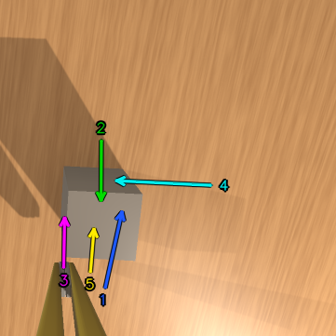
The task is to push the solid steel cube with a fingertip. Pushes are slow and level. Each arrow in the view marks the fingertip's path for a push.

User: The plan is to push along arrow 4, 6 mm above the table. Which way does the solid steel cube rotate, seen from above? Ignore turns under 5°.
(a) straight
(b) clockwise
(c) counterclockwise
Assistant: c
